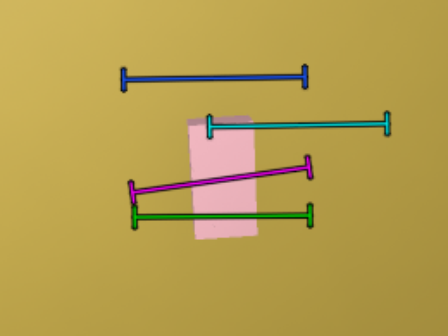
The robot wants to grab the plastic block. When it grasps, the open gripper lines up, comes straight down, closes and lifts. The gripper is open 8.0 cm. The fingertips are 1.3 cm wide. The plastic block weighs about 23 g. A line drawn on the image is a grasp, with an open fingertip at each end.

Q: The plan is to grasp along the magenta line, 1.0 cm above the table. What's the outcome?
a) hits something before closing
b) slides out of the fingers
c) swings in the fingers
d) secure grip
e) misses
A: d
